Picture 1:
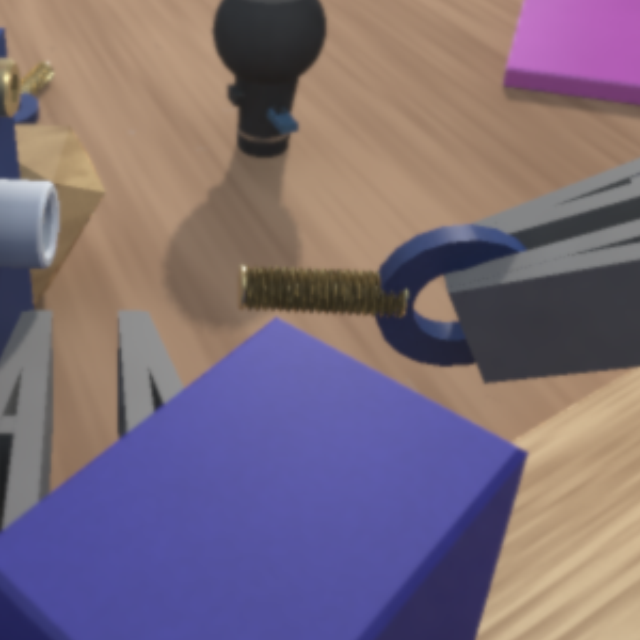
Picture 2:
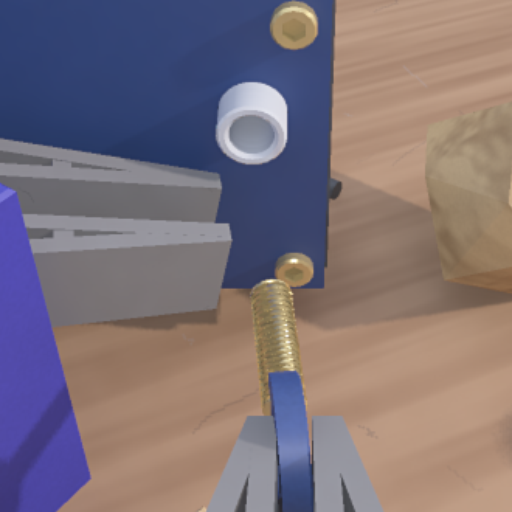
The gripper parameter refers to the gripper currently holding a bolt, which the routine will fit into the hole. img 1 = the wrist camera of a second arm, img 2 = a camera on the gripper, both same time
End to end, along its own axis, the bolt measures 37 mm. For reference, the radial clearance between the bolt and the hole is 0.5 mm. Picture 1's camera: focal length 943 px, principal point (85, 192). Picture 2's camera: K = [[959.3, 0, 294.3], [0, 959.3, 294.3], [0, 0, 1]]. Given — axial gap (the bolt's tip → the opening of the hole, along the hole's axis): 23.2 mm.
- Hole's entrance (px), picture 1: (50, 225)
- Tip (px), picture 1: (239, 287)
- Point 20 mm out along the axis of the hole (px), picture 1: (214, 235)
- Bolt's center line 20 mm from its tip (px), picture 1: (400, 294)
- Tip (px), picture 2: (270, 292)
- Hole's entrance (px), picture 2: (251, 137)
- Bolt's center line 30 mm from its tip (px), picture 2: (292, 475)
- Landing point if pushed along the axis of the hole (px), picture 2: (273, 189)
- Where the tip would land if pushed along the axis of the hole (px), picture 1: (60, 275)
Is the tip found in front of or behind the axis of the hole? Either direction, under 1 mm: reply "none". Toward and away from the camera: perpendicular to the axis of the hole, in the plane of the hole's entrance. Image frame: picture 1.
Behind
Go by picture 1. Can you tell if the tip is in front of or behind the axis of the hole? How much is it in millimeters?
Behind, 8.5 mm
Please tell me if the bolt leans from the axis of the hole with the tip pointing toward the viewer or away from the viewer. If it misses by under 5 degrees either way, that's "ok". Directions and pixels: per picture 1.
Toward
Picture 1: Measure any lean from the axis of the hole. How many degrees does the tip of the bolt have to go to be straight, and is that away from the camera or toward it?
7°, away from the camera
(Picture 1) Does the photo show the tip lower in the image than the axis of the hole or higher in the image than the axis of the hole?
Lower
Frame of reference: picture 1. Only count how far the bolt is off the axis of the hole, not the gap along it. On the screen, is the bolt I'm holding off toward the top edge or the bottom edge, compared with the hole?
bottom
